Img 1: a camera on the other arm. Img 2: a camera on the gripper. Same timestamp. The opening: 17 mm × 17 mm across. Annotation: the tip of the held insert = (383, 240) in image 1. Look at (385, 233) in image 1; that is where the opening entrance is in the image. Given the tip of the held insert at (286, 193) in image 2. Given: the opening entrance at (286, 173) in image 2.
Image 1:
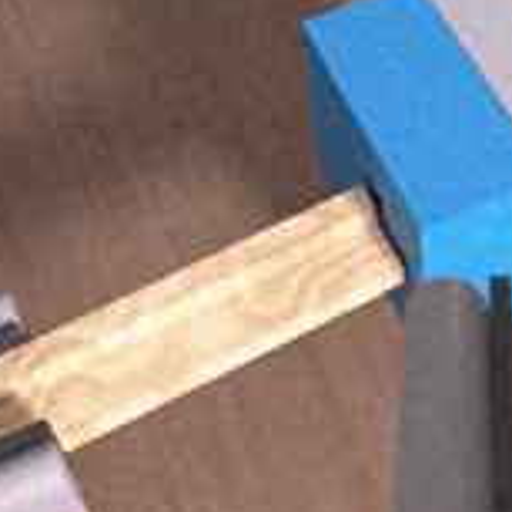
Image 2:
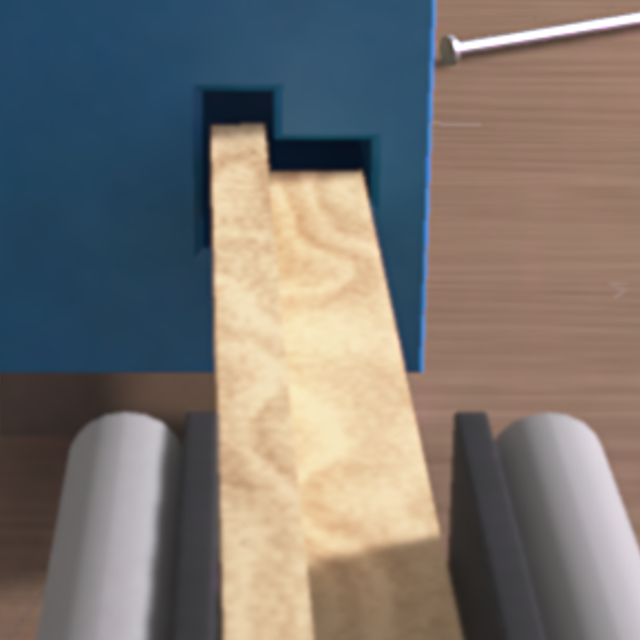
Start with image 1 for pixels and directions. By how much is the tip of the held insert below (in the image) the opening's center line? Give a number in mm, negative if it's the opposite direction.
1
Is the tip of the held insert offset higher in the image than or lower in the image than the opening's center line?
lower
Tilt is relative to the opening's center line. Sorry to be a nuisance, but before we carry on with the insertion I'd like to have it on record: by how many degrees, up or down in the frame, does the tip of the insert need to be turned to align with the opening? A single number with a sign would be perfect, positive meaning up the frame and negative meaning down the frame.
-2.6°
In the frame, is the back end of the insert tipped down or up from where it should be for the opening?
down
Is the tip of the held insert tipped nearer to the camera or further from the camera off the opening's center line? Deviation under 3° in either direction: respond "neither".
neither
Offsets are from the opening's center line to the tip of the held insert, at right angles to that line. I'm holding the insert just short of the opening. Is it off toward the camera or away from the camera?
It's off away from the camera.
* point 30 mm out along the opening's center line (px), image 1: (220, 305)
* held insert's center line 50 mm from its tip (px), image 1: (107, 376)
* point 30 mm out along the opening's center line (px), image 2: (294, 307)
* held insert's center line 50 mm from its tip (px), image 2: (320, 480)
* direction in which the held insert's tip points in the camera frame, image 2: [-0.03, -0.35, 0.93]
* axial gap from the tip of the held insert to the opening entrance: 0 mm
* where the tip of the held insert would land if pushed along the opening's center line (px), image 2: (286, 191)
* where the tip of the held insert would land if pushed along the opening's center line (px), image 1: (386, 239)
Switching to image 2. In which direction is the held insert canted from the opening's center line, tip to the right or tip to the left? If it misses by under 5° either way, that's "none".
none
